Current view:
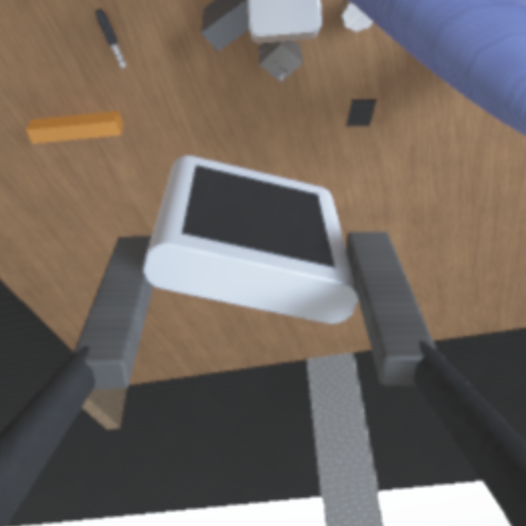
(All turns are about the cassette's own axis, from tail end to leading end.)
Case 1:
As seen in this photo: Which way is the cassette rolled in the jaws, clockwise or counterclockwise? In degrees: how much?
17 deg clockwise
